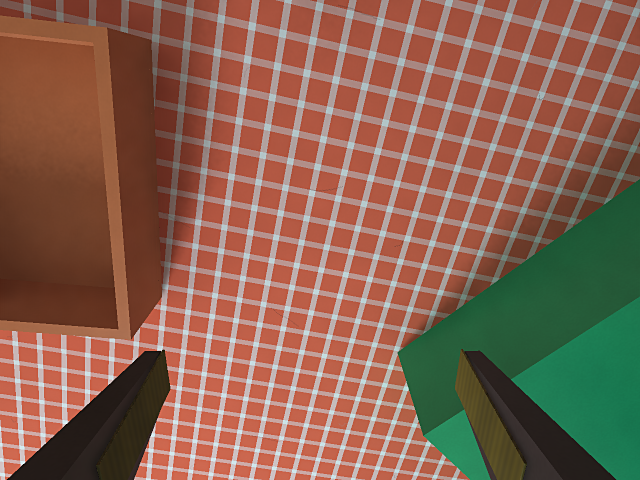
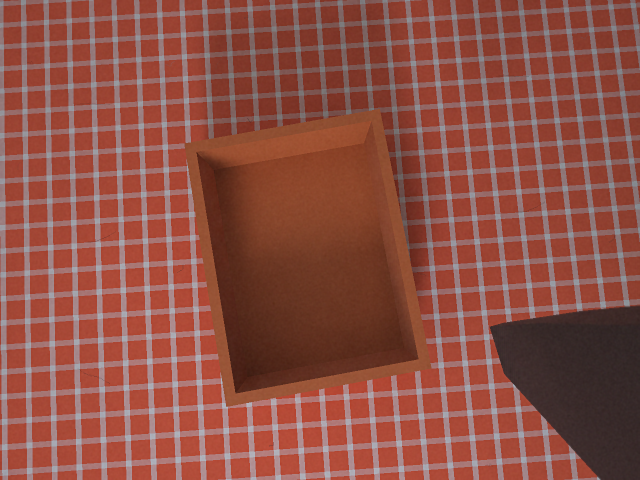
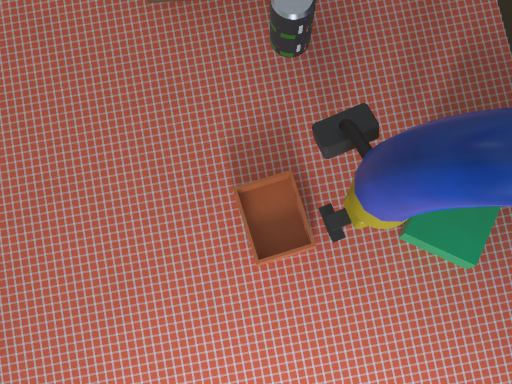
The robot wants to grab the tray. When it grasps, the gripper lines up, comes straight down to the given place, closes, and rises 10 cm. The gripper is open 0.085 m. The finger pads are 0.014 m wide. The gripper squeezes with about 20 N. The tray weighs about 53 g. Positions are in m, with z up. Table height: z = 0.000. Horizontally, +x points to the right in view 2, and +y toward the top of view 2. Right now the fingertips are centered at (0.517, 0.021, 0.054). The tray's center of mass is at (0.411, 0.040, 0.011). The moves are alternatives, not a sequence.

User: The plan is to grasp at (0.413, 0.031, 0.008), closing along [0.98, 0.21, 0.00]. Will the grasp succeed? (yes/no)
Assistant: yes

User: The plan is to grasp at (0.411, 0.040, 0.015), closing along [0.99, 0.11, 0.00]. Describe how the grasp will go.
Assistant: It's held firmly, and lifts cleanly.

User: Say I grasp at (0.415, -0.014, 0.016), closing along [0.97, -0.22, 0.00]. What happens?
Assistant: It slips out as the fingers close.

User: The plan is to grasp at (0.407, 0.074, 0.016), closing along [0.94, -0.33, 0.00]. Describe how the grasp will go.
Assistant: A finger hits the tray on the way in.

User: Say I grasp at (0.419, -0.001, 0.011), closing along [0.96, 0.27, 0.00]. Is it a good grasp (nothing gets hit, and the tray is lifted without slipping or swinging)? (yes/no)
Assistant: yes

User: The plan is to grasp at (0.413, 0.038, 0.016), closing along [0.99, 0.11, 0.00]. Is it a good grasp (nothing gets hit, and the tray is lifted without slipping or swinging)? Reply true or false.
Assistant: true
